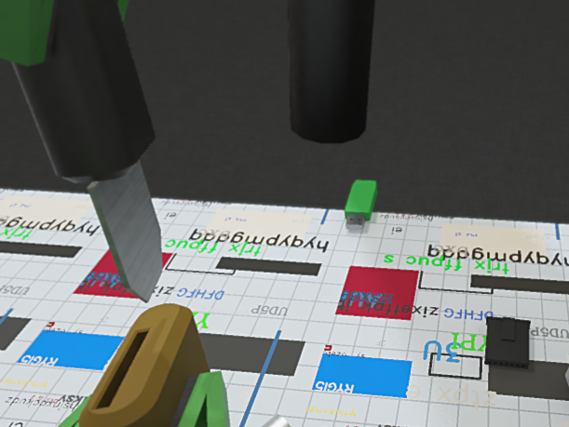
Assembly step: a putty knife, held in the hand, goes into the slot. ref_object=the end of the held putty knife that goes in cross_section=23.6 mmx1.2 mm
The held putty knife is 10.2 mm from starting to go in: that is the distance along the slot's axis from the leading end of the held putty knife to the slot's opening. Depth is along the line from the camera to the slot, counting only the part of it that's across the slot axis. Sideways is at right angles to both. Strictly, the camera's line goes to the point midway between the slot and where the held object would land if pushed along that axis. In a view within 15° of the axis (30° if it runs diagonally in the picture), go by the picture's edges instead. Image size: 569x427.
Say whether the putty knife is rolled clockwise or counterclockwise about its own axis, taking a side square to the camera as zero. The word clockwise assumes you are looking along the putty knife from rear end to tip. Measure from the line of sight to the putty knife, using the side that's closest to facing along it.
Clockwise

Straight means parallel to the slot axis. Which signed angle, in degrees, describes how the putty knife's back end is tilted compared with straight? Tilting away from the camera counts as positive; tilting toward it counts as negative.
-6°

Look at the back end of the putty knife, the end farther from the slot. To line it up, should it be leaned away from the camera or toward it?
Away

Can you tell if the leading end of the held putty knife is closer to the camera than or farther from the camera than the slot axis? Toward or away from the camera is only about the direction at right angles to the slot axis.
Farther

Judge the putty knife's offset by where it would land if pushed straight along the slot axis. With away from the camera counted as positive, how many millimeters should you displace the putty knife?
-9 mm
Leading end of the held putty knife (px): (154, 286)
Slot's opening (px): (123, 364)
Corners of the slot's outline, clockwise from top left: (136, 331), (148, 329), (108, 405), (94, 408)
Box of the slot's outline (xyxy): [94, 329, 148, 408]
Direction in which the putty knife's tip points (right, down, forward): [0.04, 0.88, 0.47]
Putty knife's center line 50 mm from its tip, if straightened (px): (76, 57)
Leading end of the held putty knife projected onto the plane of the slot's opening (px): (167, 324)
